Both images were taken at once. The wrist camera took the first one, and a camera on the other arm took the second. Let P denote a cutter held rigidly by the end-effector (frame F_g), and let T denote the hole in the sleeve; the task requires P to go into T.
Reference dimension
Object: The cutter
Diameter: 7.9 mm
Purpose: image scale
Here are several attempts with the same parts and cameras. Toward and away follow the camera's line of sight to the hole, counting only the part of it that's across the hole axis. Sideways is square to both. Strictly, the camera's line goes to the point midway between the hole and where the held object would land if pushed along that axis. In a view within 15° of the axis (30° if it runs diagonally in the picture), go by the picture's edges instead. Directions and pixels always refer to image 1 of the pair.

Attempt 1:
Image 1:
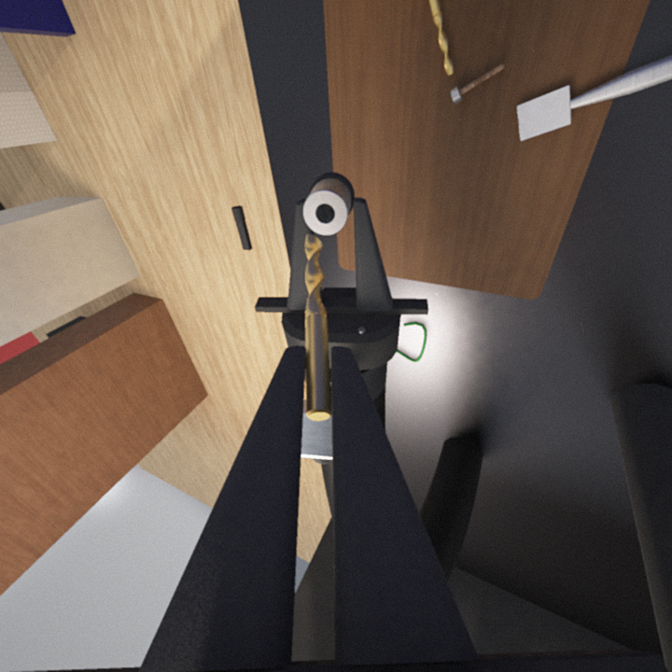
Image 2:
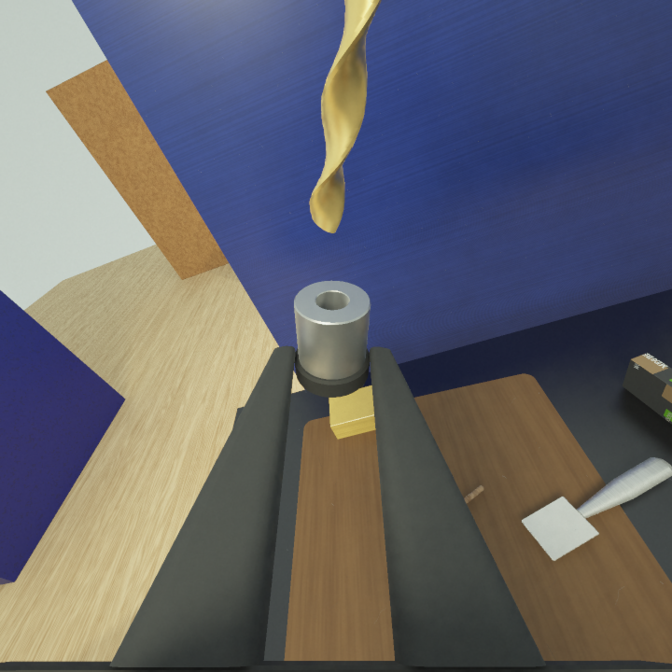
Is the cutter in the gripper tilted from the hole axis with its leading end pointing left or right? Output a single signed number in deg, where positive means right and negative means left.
-15

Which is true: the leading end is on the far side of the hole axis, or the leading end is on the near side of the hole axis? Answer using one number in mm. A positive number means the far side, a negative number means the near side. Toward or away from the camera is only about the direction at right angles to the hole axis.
4

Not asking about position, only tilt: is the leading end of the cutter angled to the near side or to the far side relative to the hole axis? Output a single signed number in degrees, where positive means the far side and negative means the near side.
-9

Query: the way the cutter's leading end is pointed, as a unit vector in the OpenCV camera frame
[-0.06, -0.80, 0.59]

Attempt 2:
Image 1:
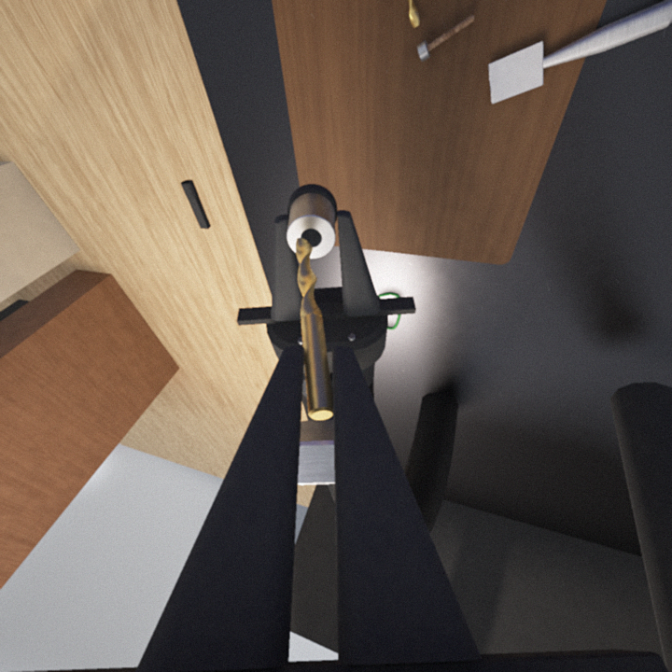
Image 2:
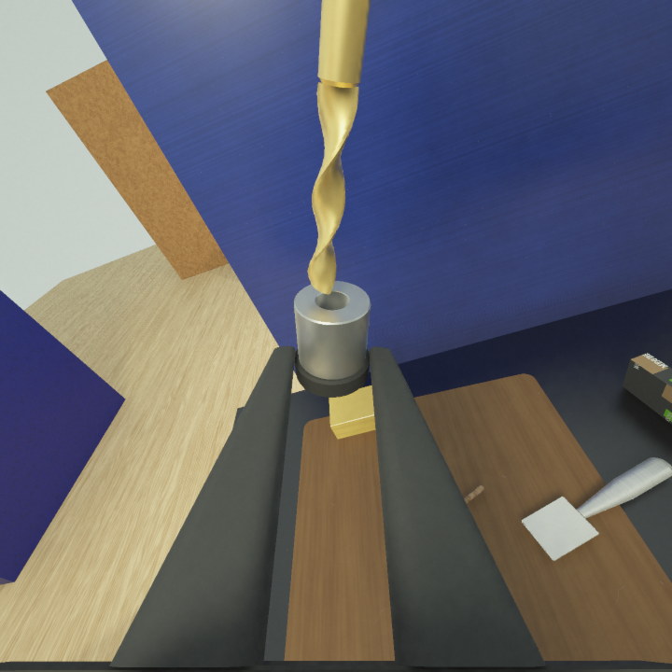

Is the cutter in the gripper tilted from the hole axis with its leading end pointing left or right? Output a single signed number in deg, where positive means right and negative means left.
-6

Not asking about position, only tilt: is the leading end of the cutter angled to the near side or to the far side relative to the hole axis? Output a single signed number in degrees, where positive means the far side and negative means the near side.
-3

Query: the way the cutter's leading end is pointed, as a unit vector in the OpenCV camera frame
[-0.13, -0.78, 0.61]
